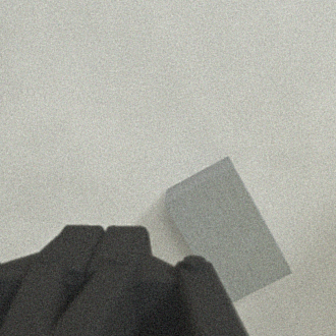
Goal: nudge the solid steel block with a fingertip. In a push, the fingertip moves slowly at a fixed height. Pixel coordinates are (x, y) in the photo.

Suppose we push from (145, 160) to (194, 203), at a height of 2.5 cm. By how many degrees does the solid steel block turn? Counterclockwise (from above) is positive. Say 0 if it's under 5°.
0
